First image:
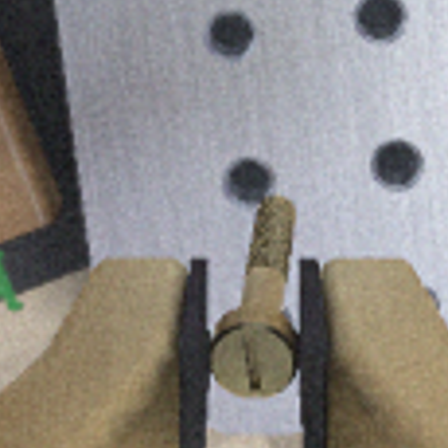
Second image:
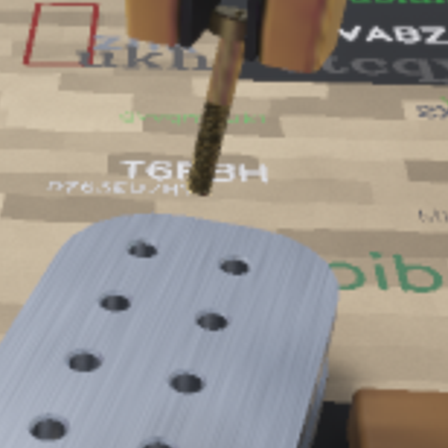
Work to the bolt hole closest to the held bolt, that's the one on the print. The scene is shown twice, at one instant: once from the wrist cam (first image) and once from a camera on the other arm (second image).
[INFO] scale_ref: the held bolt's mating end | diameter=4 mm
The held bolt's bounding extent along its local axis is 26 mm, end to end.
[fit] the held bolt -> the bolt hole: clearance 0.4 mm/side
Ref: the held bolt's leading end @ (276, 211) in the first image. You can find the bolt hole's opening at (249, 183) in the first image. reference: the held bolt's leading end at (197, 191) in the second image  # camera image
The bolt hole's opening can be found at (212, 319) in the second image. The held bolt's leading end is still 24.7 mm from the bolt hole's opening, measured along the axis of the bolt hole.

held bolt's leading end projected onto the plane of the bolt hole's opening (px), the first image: (273, 152)
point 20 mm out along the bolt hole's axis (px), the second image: (221, 211)
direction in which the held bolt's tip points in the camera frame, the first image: [0.09, -0.38, 0.92]
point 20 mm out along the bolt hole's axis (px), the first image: (248, 233)
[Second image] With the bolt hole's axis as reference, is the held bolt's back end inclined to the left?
no
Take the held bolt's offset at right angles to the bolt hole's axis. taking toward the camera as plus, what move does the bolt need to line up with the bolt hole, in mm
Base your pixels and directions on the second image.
-2.4 mm
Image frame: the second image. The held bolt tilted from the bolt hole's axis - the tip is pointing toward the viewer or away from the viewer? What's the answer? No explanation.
toward
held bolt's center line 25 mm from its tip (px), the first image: (253, 356)
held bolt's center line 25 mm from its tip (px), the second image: (237, 20)
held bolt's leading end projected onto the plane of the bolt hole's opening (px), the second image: (189, 326)
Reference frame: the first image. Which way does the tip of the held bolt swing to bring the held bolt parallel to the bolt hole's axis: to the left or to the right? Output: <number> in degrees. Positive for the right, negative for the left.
-5
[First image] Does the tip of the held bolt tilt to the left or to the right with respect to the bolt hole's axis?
right
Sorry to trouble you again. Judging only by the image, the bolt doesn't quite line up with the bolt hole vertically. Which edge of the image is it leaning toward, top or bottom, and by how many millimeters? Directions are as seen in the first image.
Top, 3.4 mm
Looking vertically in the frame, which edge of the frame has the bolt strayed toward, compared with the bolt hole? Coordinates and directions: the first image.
The top edge
